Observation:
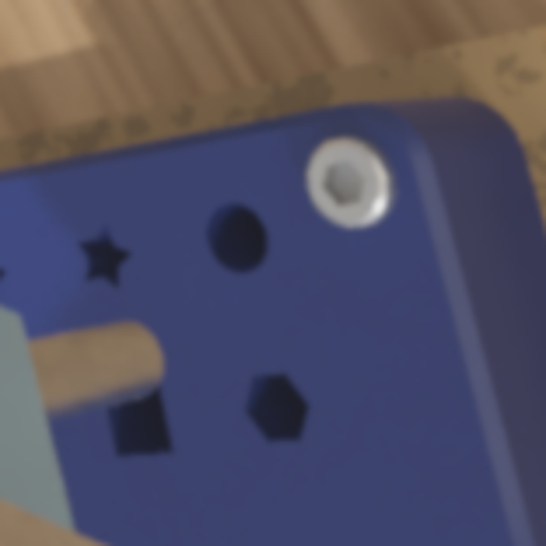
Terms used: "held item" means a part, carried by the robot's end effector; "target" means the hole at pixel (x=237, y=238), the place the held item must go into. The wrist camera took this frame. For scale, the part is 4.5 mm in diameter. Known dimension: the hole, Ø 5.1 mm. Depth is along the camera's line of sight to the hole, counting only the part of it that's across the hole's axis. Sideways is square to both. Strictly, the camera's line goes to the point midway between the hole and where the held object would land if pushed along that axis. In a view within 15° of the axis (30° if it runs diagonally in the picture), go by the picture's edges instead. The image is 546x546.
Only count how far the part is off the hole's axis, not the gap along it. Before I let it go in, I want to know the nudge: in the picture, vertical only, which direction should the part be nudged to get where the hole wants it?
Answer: Up

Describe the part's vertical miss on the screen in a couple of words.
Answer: Too far down

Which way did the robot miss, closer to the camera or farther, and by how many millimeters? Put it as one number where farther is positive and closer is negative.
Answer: -6.7 mm
